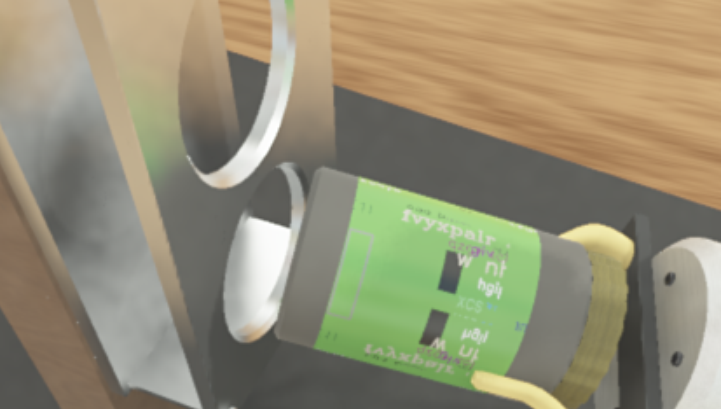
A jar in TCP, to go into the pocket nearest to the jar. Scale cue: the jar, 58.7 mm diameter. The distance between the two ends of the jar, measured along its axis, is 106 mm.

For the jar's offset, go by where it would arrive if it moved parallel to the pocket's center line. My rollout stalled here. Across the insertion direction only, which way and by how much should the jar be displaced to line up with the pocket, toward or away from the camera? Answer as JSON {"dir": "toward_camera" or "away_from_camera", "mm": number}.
{"dir": "away_from_camera", "mm": 16.3}
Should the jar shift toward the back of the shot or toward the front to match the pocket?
Toward the back
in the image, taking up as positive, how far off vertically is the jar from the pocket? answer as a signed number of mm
+3.2 mm
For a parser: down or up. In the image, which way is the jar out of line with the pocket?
up
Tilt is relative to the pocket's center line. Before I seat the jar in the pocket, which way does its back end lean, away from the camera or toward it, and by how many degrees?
Away from the camera, by 21 degrees.
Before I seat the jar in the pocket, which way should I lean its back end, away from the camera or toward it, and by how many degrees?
Toward the camera, by 21 degrees.
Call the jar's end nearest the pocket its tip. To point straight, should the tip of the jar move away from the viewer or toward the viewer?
away
